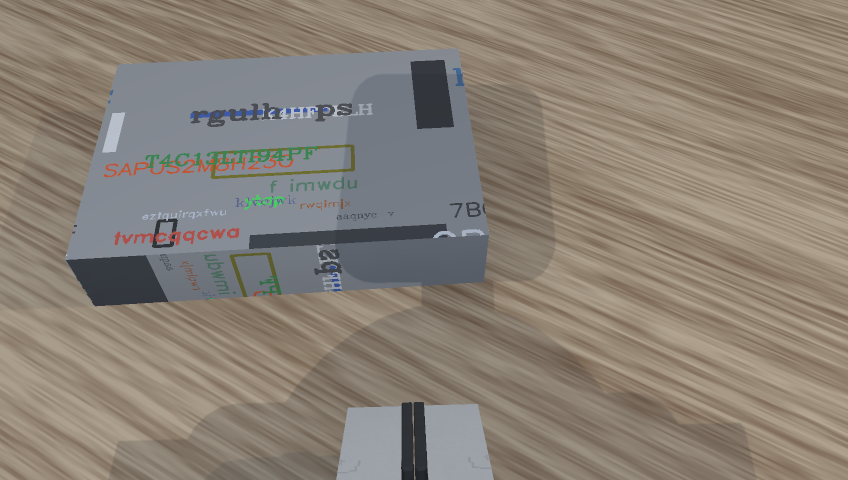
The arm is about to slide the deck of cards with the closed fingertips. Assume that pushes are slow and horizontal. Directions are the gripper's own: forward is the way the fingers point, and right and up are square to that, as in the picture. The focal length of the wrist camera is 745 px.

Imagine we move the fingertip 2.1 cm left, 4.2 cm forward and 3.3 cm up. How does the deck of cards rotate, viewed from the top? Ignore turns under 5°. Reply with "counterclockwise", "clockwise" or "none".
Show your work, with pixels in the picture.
The push goes from (413, 433) to (310, 198).
In the picture, it goes mostly up.
The center of mass is at (290, 167). Projected to the push's height, it's at (288, 157).
The push's line passes through the center of mass.
Pushing up, through the center of mass, slides it with almost no turn.
Answer: none
